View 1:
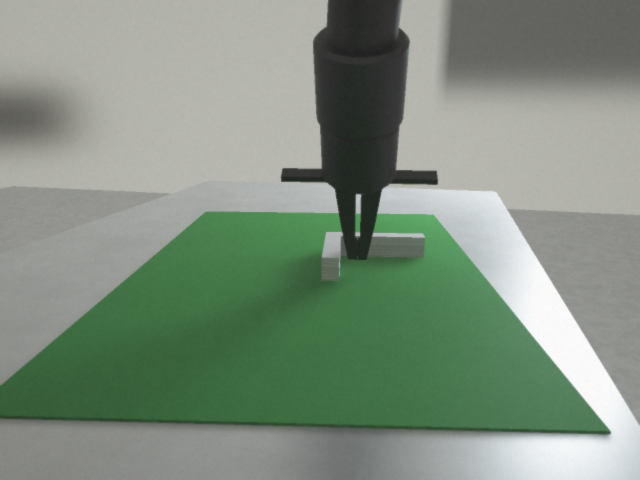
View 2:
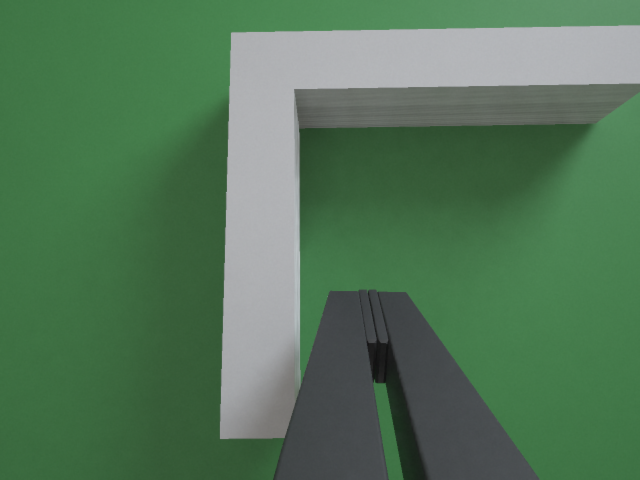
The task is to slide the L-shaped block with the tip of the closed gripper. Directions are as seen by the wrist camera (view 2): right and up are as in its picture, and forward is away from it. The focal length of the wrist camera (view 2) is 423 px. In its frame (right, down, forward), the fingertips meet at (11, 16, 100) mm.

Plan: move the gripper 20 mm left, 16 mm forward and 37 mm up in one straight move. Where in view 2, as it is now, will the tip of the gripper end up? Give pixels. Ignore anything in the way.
(286, 162)

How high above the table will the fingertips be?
6 mm

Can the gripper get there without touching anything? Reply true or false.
false

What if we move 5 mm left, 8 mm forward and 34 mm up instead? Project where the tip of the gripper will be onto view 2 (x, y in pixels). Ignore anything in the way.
(342, 169)

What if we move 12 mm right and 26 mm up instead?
(417, 195)
